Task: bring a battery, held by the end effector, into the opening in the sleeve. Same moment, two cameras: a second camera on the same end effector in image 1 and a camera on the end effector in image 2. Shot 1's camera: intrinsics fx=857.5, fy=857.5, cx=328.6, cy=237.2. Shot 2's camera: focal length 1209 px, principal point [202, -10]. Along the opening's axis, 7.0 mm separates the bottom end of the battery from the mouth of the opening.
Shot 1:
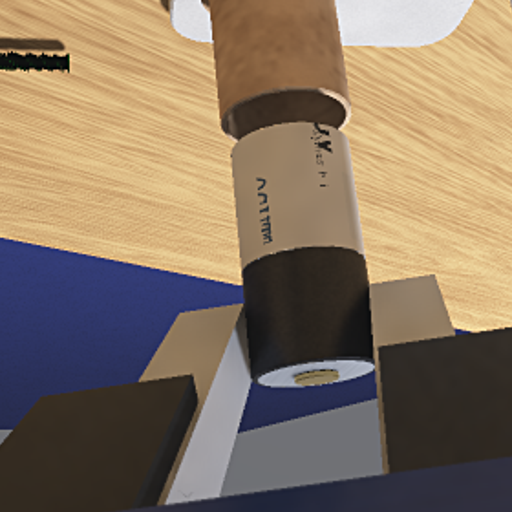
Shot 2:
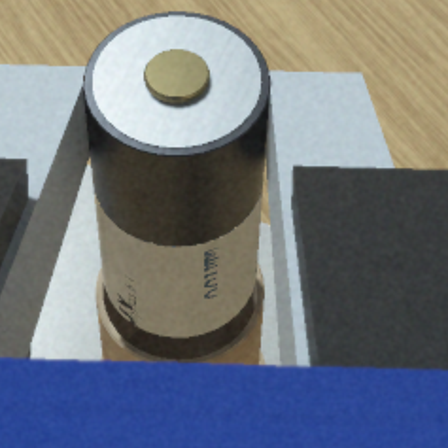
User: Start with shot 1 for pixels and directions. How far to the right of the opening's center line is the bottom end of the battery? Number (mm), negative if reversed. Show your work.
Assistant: Tip at [290, 149], opening at [286, 121]
Gap along the axis ≈ 7.0 mm
Pushed straight in, it lands at [286, 120]
Its miss has a component of 0.1 px to the left
Scale that way ≈ 4.51 px/mm
Offset = 0.1 / 4.51 = 0.0 mm
Final answer: 0.0
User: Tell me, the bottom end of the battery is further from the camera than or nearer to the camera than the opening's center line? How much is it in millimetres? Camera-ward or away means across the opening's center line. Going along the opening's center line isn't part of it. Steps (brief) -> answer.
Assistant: Shot 1: tip at [290, 149], opening at [286, 121]
Shot 2: tip at [179, 267], opening at [180, 287]
Let g be the gap along the axis, d the offset away from shot 1's camera, and s the offset to the right in shot 1
s ≈ 0.0 mm
In shot 1 it looks 6.1 mm out along the axis: 0.89 g + 0.46 d = 6.1
In shot 2 it looks 3.3 mm out along the axis: 0.5 g + 0.85 d + 0.14 s = 3.3
Solving: g = 7.0 mm, d = -0.2 mm
Final answer: 0.2 mm nearer
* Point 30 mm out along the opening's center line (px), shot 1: [302, 248]
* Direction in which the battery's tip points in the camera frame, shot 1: [-0.12, -0.93, 0.34]
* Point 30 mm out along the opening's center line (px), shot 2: [178, 187]
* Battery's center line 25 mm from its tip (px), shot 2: [178, 182]
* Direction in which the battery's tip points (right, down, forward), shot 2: [-0.01, 0.69, 0.73]
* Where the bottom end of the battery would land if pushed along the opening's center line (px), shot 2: [180, 288]
